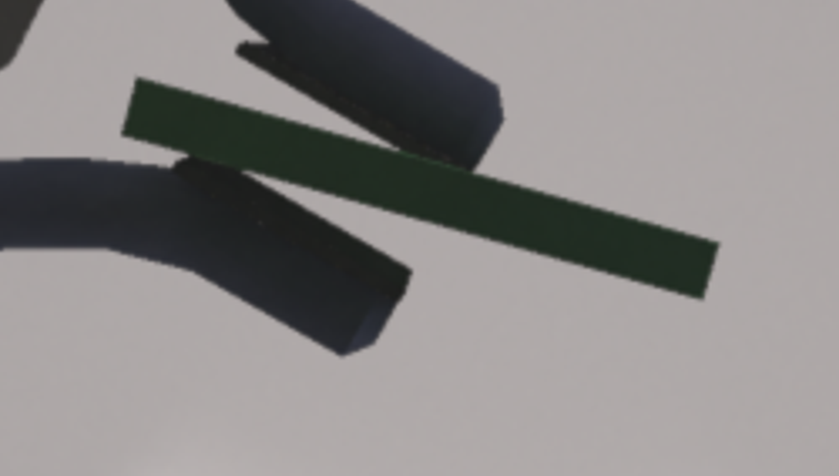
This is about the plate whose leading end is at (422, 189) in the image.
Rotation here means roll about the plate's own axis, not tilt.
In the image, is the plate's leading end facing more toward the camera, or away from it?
Toward
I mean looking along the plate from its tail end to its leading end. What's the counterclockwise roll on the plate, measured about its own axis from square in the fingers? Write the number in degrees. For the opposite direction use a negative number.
-14
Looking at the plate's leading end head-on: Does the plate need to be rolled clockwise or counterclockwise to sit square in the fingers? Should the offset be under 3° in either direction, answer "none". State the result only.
Clockwise
